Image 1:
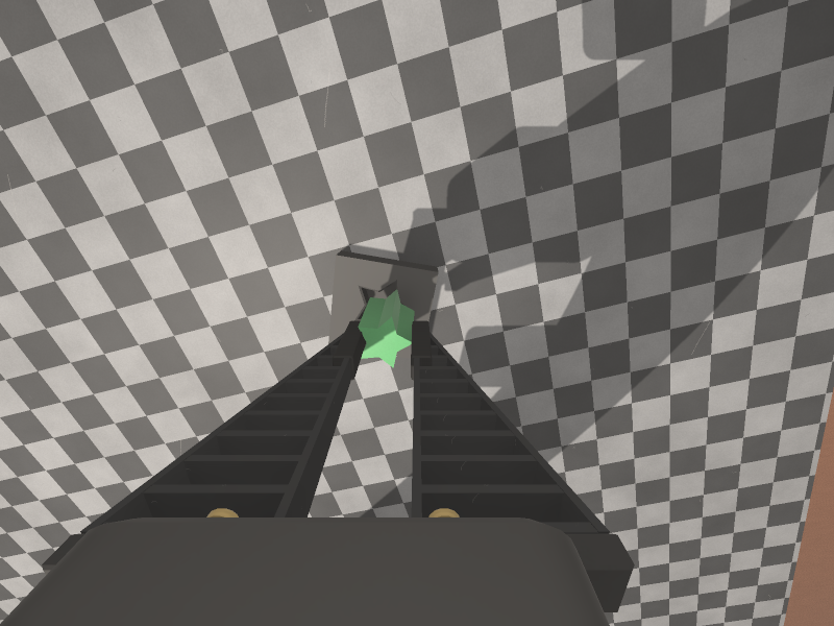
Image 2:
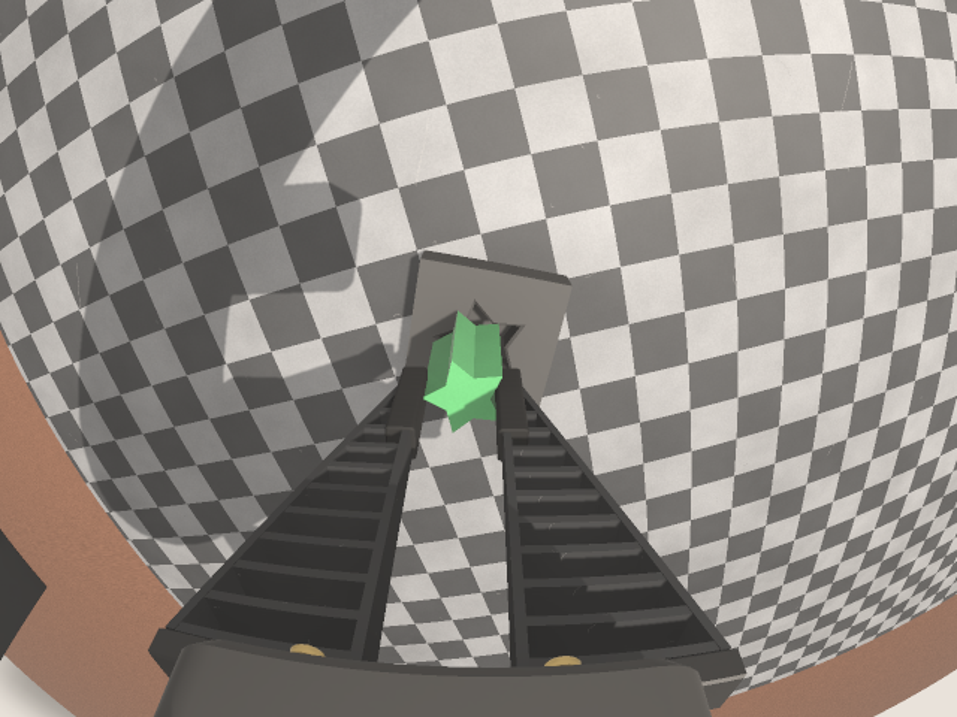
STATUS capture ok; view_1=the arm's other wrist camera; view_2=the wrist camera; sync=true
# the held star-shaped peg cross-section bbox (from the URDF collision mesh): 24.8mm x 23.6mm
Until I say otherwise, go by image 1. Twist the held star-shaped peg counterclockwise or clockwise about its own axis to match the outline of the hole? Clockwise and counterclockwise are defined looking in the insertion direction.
Clockwise
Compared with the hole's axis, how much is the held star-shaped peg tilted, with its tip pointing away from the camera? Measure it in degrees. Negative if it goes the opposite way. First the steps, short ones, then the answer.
Tip at [390, 310]
30 mm back along its center line: [385, 333]
If it were straight, that would be at [385, 333]
The difference has a component of 0.0 px towards the camera
At about 1.97 px/mm, that's 0.0 / 1.97 = 0.0 mm
Its back end leans asin(0.0 / 30) = 0° that way
Answer: 0
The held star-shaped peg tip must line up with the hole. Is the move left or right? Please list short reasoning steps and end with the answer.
Tip at [390, 310], hole at [382, 307]
Gap along the axis ≈ 1.2 mm
Pushed straight in, it lands at [390, 309]
Its miss has a component of 8.3 px right
Scale that way ≈ 1.83 px/mm
Offset = 8.3 / 1.83 = 4.5 mm
Answer: Left
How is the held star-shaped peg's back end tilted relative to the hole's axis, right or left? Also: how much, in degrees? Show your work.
Tip at [390, 310]
30 mm back along its center line: [385, 333]
If it were straight, that would be at [385, 333]
The difference has a component of 0.3 px right
At about 2.18 px/mm, that's 0.3 / 2.18 = 0.1 mm
Its back end leans asin(0.1 / 30) = 0° that way
Answer: 0 degrees
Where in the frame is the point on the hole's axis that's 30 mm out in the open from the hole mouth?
[375, 330]
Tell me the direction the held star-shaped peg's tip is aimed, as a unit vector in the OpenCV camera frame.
[0.00, -0.36, 0.93]
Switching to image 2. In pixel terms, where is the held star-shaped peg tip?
[469, 342]
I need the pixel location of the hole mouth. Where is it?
[481, 344]
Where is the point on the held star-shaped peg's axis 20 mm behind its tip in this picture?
[467, 368]
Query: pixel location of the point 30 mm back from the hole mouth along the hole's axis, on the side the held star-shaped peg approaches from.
[481, 384]
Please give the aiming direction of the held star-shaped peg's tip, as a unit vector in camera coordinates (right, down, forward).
[0.01, -0.44, 0.90]
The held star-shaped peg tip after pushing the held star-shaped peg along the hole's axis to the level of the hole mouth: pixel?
[469, 341]
